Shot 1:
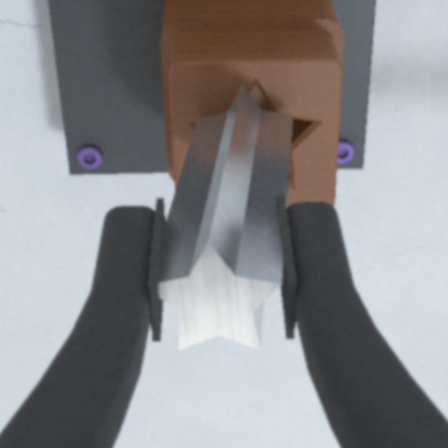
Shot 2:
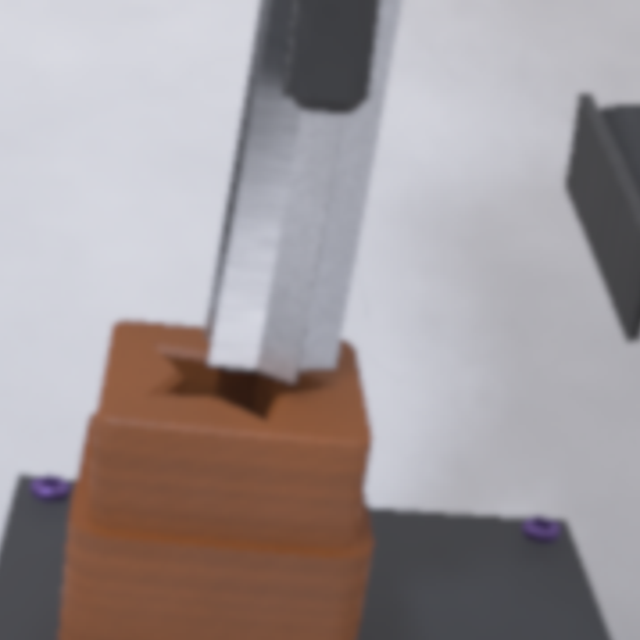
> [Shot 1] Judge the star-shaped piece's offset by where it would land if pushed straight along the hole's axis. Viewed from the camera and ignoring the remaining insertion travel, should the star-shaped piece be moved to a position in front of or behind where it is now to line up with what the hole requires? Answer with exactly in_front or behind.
behind
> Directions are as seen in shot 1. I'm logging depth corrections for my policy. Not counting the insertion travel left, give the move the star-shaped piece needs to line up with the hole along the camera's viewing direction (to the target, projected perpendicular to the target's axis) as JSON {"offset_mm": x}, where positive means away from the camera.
{"offset_mm": 3}
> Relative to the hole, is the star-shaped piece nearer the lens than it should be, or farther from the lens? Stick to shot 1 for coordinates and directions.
Nearer
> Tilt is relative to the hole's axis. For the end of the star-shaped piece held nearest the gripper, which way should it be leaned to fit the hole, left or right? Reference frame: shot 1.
right
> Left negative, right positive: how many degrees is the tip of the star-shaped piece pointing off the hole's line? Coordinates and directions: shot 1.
6°
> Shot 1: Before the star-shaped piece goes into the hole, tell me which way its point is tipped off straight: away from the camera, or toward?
Away
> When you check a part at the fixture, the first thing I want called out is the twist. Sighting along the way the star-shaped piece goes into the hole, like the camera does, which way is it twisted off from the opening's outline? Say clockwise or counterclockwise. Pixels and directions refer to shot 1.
counterclockwise
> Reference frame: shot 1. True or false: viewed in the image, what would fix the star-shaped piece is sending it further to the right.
True
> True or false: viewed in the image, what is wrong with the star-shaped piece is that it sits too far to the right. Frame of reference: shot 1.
False
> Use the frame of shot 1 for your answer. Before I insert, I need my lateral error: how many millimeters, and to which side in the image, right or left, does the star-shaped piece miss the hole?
1 mm, left
